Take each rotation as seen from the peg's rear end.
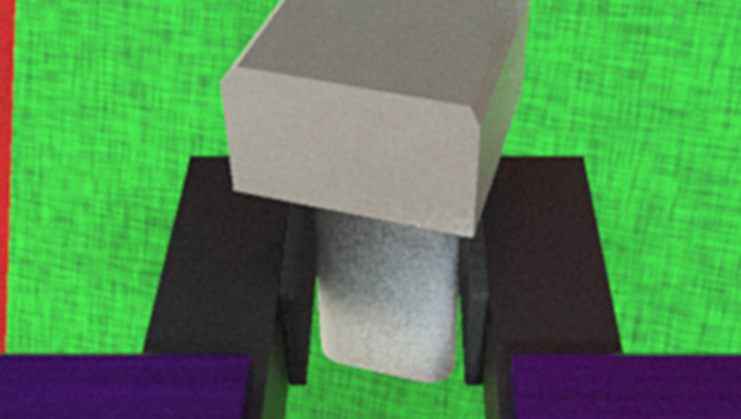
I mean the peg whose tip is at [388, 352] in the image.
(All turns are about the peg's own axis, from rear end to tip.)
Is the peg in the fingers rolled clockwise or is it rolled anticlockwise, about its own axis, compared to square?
clockwise

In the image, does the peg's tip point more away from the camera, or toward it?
away
